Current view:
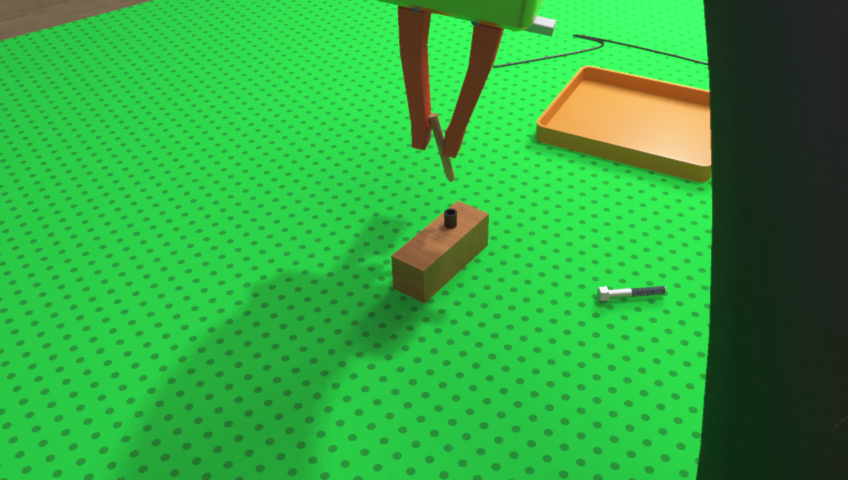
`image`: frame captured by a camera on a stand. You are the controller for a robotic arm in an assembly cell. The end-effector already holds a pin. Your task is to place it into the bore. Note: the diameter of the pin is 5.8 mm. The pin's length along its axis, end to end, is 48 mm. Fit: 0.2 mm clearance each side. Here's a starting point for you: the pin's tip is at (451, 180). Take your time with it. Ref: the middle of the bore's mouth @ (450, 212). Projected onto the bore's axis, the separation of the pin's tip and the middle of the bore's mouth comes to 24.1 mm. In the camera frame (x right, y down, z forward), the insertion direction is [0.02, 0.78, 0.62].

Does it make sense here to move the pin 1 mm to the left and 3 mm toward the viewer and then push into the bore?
Not yet. Tilt the pin's tail end 14° to the right and 5° toward the viewer, pivoting on its tip. Then make that move, and guide it straight in.
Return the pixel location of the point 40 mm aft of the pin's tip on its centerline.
(436, 126)
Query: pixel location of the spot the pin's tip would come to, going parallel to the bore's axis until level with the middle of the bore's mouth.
(451, 209)
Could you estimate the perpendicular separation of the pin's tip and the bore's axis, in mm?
3 mm
